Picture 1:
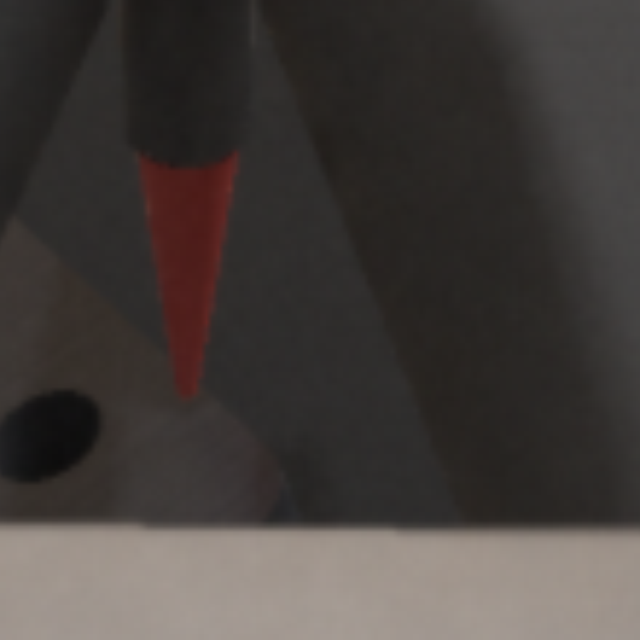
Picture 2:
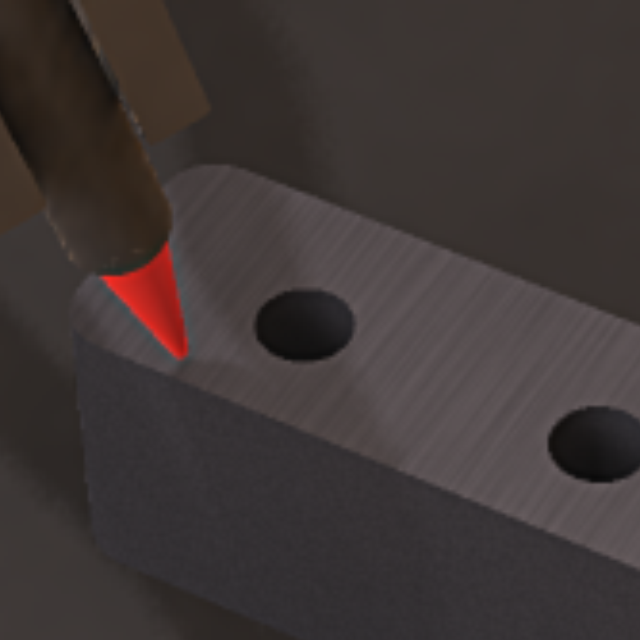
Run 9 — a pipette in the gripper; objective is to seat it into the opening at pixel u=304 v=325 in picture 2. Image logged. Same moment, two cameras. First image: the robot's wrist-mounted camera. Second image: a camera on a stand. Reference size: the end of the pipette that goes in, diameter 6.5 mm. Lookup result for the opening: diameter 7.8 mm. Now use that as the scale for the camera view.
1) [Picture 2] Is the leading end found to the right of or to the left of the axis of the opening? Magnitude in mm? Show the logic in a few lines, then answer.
Leading end at [180, 350], opening at [304, 325]
Gap along the axis ≈ 1.5 mm
Pushed straight in, it lands at [181, 364]
Its miss has a component of 125.1 px to the left
Scale that way ≈ 13.14 px/mm
Offset = 125.1 / 13.14 = 9.5 mm
So: Left, 9.5 mm

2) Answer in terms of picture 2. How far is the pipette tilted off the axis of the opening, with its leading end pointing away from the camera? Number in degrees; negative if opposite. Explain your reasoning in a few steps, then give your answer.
Leading end at [180, 350]
30 mm back along its center line: [77, 148]
If it were straight, that would be at [157, 54]
The difference has a component of 73.5 px nearer to the camera
At about 9.93 px/mm, that's 73.5 / 9.93 = 7.4 mm
Its back end leans asin(7.4 / 30) = 14° that way, so its leading end points further from the camera
So: 14

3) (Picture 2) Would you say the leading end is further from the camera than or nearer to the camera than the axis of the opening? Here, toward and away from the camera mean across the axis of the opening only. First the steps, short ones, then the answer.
Picture 2: leading end at [180, 350], opening at [304, 325]
Picture 1: leading end at [186, 392], opening at [45, 435]
Let g be the gap along the axis, d the offset away from picture 2's camera, and s the offset to the right in picture 2
s ≈ -9.5 mm
In picture 2 it looks -1.5 mm out along the axis: 0.69 g + 0.72 d + 0.01 s = -1.5
In picture 1 it looks -1.5 mm out along the axis: 0.75 g - 0.49 d + 0.45 s = -1.5
Solving: g = 1.5 mm, d = -3.4 mm
So: Nearer

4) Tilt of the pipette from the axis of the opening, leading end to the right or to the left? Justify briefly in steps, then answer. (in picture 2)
Leading end at [180, 350]
30 mm back along its center line: [77, 148]
If it were straight, that would be at [157, 54]
The difference has a component of 84.6 px to the left
At about 14.3 px/mm, that's 84.6 / 14.3 = 5.9 mm
Its back end leans asin(5.9 / 30) = 11° that way, so its leading end points to the right
So: Right
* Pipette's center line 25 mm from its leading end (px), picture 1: [187, 41]
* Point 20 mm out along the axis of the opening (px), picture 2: [295, 133]
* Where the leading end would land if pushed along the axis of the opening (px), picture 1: [193, 409]
